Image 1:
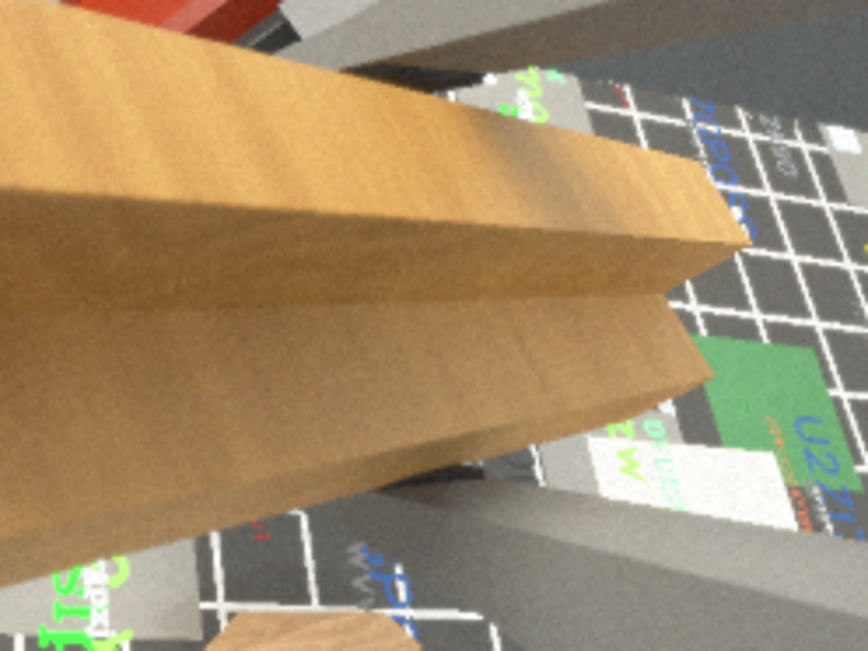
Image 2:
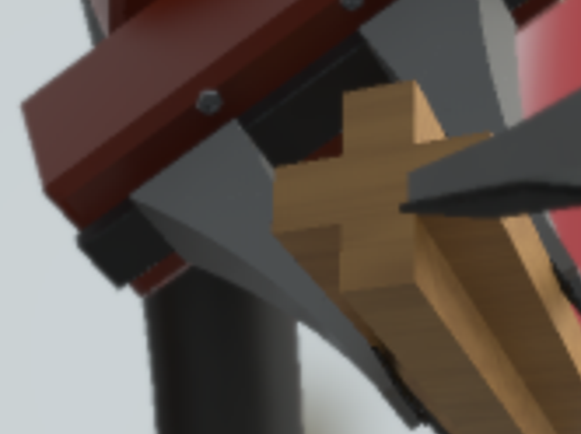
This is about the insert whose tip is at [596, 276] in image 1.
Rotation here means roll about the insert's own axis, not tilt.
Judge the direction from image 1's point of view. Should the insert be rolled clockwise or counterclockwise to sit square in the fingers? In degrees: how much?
31° clockwise

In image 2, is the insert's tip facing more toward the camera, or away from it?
toward

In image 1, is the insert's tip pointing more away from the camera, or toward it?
away
